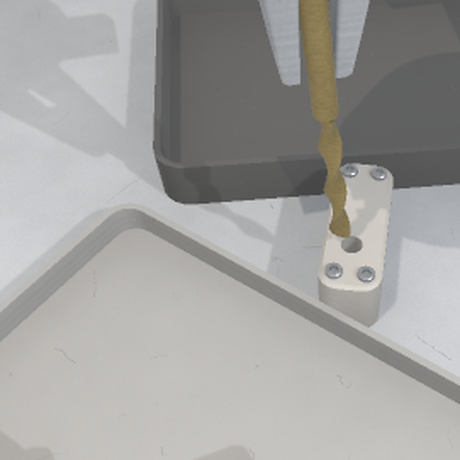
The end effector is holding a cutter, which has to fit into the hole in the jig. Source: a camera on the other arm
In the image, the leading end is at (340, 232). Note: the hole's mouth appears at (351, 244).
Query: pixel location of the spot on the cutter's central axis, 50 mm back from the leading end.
(325, 107)
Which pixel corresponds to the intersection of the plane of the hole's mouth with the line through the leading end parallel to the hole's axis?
(340, 244)
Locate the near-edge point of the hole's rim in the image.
(351, 253)
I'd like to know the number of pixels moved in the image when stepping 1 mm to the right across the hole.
3.1
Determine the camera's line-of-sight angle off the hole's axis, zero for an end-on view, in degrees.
40°
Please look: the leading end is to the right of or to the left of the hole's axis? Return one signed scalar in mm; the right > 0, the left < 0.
-3.7
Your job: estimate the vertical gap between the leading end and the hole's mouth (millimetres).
5.7 mm
